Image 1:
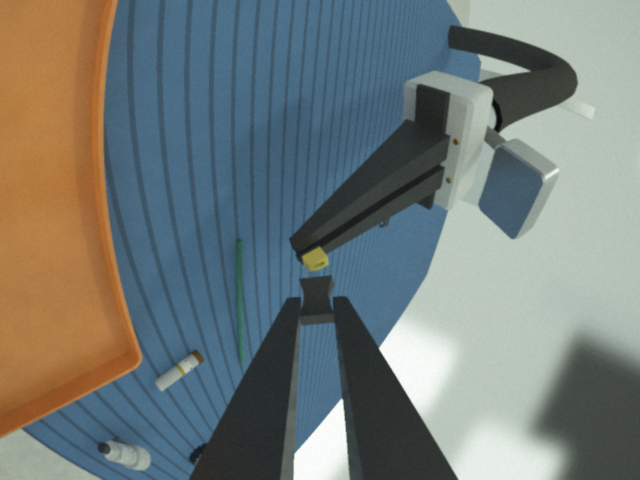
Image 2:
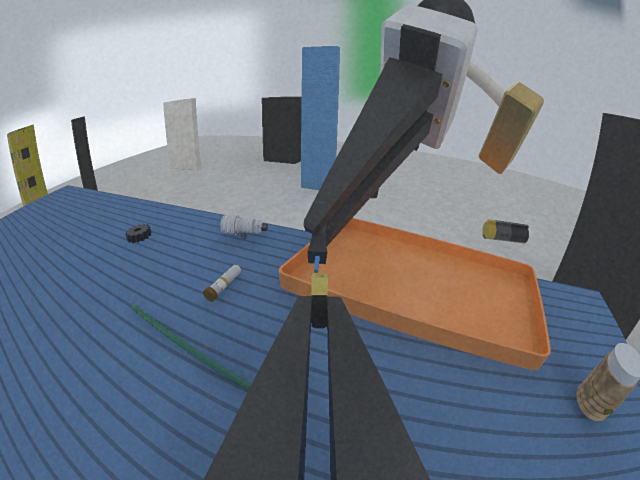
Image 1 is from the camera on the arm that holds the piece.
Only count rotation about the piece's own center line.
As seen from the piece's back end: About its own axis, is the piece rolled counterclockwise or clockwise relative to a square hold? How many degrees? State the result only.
9 degrees counterclockwise
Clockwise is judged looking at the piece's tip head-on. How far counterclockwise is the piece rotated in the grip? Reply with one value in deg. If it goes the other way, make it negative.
-9
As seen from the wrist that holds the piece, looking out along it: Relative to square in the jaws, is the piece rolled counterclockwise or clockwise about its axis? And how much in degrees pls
9 degrees counterclockwise
